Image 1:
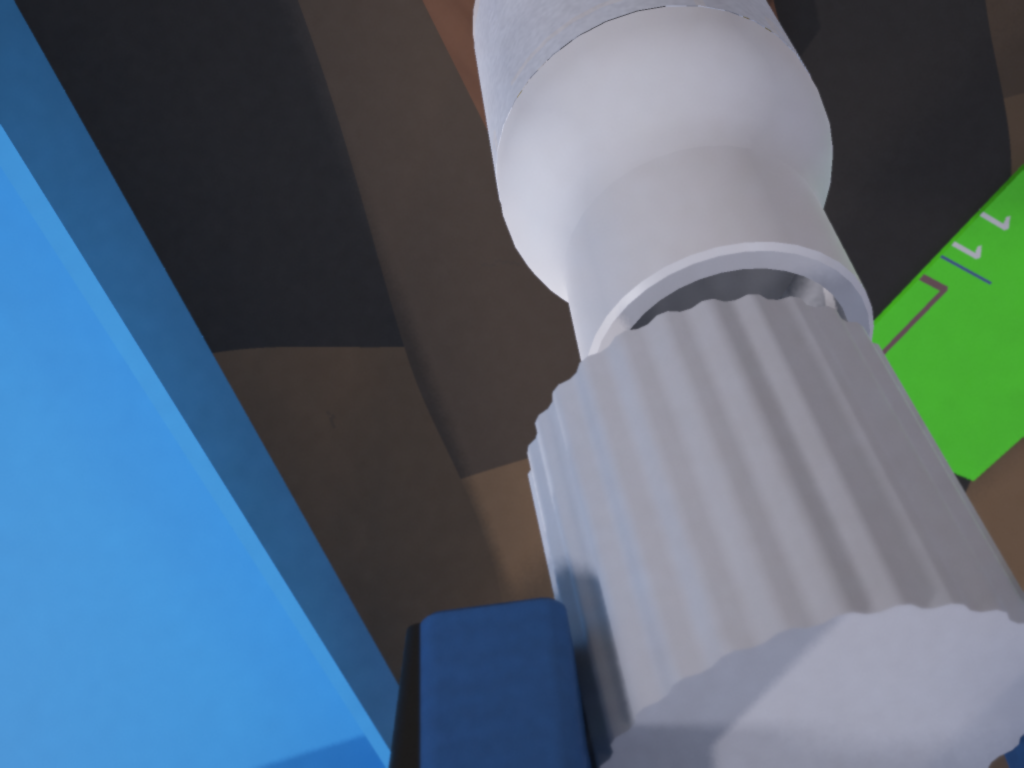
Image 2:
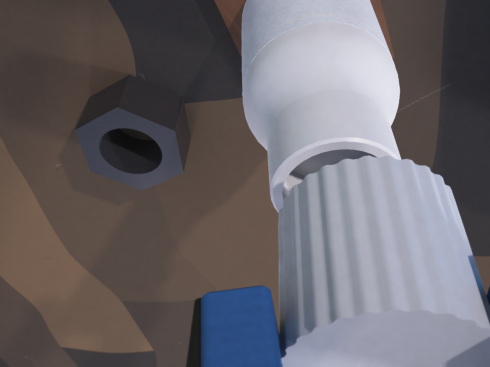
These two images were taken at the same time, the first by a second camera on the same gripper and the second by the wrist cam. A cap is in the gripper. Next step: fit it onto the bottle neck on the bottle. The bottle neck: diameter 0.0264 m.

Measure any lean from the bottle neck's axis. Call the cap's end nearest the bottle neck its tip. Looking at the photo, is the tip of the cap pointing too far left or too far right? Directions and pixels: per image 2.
It's pointing too far right.

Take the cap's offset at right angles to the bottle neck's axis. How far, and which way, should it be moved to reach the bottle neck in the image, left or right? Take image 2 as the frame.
3.8 mm left
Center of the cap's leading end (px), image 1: (710, 439)
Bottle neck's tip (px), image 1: (731, 362)
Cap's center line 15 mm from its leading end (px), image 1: (765, 582)
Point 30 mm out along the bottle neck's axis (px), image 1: (833, 650)
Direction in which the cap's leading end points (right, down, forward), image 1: [-0.16, -0.68, 0.71]
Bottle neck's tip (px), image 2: (337, 190)
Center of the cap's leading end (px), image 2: (364, 219)
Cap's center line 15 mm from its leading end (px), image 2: (376, 289)
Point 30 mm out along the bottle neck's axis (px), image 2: (364, 329)
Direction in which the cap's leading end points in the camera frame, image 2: [0.03, -0.71, 0.71]
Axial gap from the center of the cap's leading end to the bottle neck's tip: 8.2 mm
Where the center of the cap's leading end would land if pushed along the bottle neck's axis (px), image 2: (357, 187)
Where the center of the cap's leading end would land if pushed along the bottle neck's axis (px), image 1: (689, 373)
